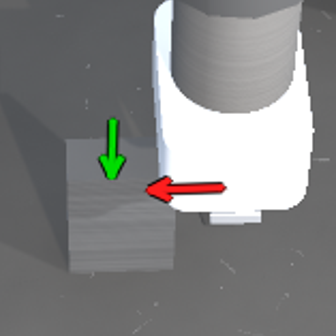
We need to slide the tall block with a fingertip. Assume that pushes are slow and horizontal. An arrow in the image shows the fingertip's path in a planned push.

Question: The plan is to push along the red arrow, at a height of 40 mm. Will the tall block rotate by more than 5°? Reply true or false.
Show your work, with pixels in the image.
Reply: The push goes from (221, 187) to (150, 189).
In the image, it goes mostly left.
The center of mass is at (120, 206). Projected to the push's height, it's at (120, 192).
The push's line passes through the center of mass.
Pushing left, through the center of mass, slides it with almost no turn.
Answer: false
